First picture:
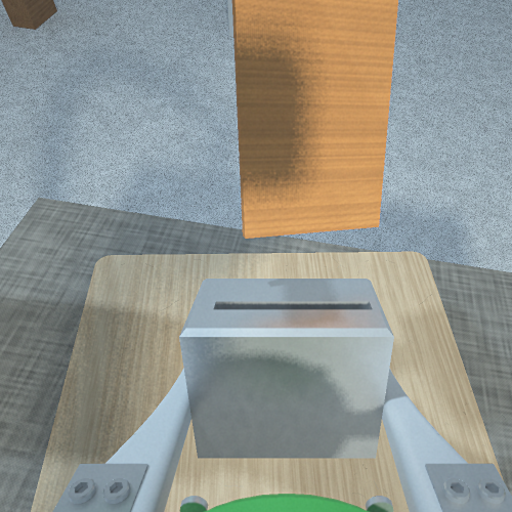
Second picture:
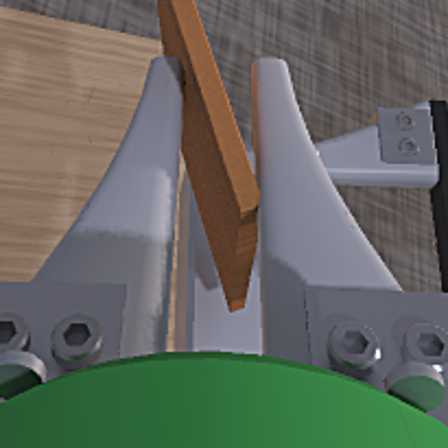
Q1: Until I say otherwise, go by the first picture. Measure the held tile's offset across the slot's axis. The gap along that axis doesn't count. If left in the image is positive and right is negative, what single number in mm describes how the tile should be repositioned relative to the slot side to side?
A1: +6.1 mm
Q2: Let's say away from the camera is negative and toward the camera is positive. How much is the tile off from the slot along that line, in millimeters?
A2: -18.5 mm
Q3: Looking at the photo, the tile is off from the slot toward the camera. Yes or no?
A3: No
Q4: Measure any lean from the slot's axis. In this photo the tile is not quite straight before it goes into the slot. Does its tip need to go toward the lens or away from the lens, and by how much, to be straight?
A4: Away from the lens, 6°
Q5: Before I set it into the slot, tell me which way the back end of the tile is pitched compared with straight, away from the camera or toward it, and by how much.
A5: Away from the camera by 6°
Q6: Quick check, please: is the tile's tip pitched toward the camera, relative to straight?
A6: Yes
